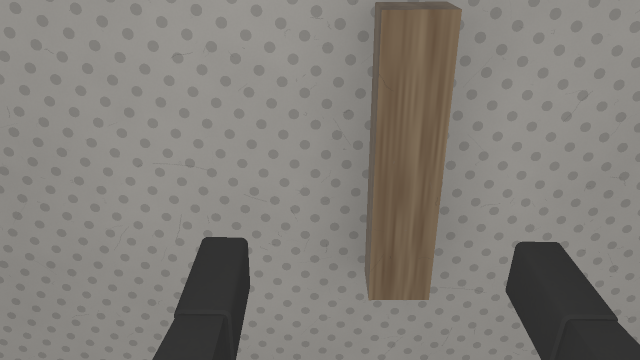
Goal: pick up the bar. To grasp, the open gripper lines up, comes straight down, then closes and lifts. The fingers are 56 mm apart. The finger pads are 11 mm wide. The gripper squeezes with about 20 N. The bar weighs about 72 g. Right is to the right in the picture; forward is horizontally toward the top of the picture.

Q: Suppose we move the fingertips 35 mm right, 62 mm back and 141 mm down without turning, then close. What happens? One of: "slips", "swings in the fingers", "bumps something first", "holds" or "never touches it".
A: holds
